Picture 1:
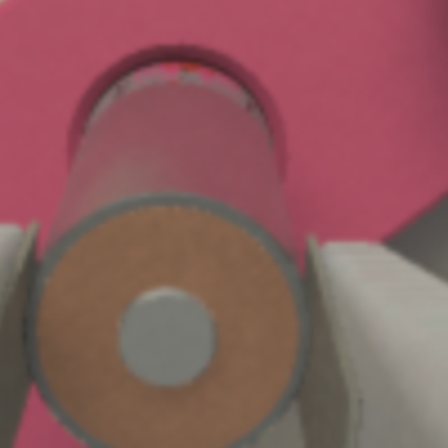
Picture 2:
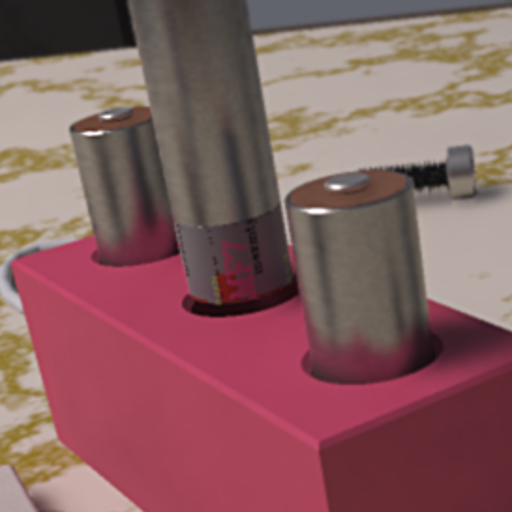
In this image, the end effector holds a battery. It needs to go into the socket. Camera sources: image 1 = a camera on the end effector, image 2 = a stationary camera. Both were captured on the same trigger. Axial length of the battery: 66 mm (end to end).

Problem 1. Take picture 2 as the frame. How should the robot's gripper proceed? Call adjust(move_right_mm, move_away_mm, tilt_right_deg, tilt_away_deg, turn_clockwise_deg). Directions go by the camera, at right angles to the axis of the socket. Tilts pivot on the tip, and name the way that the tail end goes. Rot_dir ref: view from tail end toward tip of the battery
adjust(0.0, 0.0, 0, 0, 0)

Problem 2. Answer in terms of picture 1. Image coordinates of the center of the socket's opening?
[176, 154]

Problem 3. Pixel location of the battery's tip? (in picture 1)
[176, 157]

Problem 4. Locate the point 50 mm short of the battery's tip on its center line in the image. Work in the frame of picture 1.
[170, 279]

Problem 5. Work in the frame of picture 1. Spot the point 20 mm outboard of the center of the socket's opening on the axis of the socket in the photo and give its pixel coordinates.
[174, 194]

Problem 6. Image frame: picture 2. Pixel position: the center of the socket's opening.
[242, 293]

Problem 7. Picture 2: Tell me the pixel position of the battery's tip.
[241, 285]

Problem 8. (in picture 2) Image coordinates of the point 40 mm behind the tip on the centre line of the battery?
[197, 49]

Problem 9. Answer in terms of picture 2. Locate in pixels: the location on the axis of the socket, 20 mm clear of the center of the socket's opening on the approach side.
[221, 181]

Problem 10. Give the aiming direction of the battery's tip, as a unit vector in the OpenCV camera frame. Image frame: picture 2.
[0.14, 0.88, 0.45]

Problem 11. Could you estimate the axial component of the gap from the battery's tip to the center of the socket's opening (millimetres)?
1.5 mm

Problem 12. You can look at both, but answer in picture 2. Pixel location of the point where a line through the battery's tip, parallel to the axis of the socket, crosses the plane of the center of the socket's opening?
[242, 293]

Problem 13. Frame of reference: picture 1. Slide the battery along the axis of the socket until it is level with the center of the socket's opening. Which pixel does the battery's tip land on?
[177, 154]
